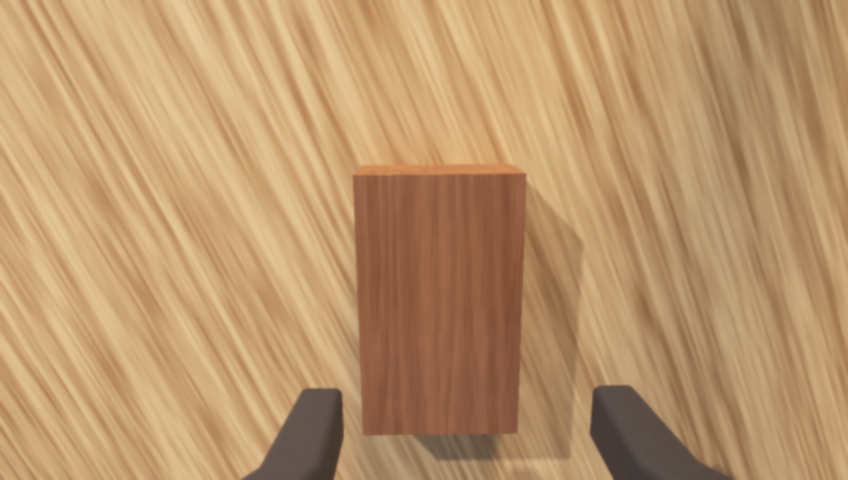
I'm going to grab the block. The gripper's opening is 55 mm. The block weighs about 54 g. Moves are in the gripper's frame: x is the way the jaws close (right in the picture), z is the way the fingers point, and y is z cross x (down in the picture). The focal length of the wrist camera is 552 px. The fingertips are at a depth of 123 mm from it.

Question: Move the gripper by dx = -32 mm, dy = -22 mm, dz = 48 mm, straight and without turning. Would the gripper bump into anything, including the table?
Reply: Yes

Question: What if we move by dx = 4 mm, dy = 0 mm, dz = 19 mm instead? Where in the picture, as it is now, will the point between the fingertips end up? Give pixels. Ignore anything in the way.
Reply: [477, 373]

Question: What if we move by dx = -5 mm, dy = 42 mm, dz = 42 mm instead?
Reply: [437, 463]

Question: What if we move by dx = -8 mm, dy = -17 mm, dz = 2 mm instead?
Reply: [431, 337]

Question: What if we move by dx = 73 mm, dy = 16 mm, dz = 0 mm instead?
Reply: [782, 471]

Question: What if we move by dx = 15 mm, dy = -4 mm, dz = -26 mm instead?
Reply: [568, 473]

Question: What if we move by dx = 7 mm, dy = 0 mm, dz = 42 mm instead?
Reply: [477, 336]
